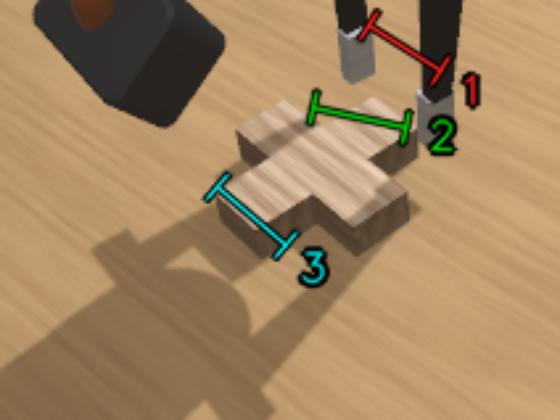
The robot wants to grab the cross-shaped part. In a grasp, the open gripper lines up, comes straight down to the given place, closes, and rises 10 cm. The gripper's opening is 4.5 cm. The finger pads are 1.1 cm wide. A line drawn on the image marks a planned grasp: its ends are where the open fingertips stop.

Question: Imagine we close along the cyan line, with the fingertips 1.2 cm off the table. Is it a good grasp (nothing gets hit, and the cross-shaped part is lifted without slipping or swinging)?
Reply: Yes.
